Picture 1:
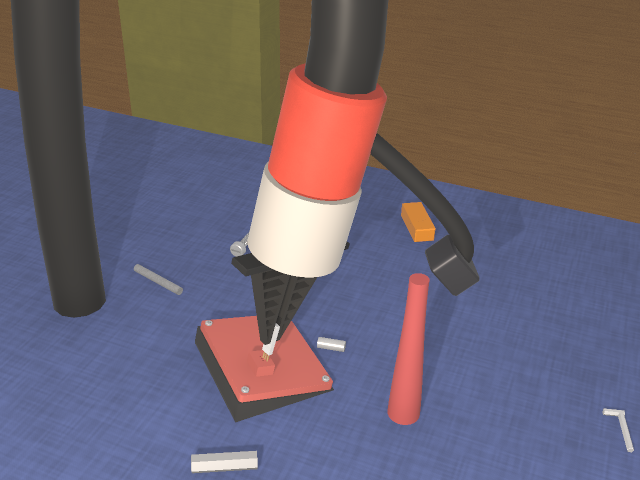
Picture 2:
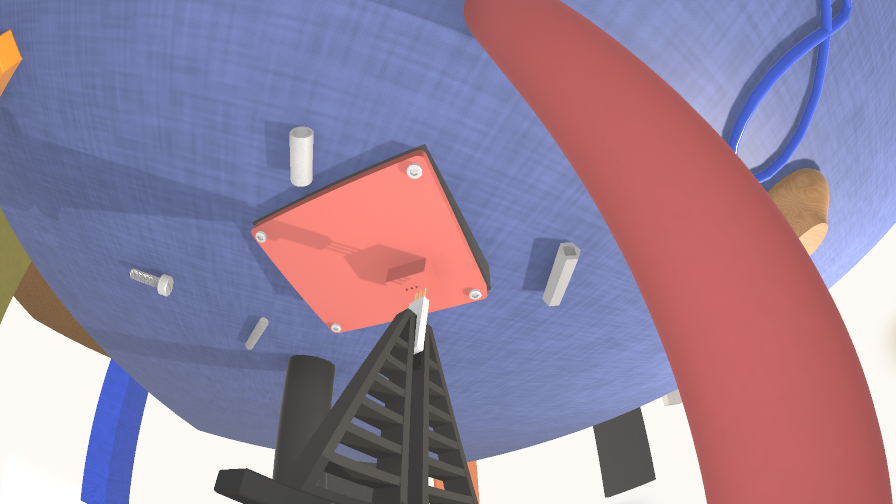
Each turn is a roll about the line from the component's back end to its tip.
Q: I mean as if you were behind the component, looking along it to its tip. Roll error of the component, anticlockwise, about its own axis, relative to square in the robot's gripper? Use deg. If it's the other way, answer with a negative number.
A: 0
